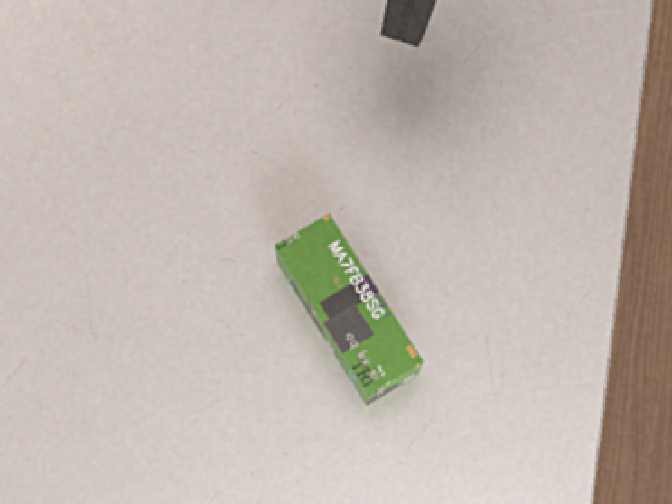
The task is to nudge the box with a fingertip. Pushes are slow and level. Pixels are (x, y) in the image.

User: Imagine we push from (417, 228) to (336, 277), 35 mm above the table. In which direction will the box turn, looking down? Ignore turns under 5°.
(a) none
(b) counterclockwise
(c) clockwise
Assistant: b
